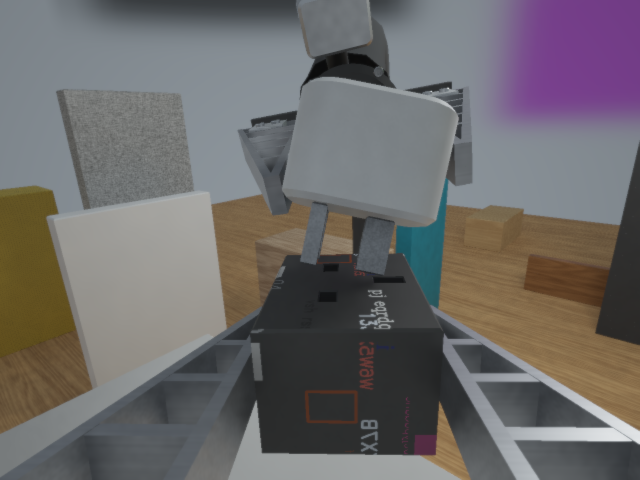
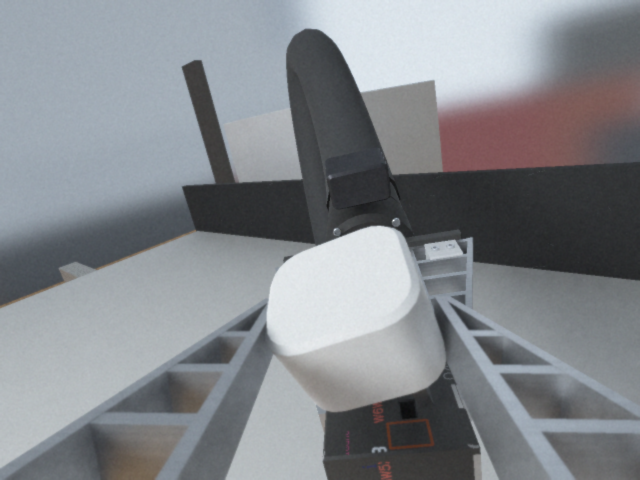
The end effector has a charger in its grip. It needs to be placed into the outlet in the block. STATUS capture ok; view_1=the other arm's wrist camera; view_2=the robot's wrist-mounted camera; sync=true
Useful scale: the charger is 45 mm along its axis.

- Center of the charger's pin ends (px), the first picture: (343, 267)
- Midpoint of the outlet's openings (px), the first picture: (362, 279)
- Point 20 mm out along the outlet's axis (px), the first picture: (362, 211)
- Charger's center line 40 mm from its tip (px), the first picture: (372, 128)
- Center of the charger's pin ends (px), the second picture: (388, 375)
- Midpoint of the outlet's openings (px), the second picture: (373, 386)
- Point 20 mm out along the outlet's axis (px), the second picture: (364, 335)
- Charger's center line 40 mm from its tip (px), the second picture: (341, 292)
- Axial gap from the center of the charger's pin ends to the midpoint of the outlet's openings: 4 mm
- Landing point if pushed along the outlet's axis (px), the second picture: (390, 384)
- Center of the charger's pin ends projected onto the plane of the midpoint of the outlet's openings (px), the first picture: (343, 280)
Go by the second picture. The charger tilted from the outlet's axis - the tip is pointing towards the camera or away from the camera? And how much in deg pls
Away, 14.3°
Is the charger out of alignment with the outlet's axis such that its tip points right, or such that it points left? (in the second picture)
Right
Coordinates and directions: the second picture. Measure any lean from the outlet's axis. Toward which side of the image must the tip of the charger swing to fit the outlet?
Left
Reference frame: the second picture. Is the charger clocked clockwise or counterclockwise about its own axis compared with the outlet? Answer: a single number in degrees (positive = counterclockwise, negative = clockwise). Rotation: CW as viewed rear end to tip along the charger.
0.1
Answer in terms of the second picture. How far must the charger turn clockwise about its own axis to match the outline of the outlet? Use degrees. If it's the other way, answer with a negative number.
0.1
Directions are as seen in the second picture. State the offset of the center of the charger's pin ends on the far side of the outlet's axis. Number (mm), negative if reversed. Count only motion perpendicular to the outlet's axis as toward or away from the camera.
0
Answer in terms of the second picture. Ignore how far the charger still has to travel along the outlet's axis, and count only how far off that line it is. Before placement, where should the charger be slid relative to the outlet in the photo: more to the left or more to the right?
It should be slid more to the left.
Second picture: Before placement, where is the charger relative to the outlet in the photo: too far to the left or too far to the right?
It's too far to the right.
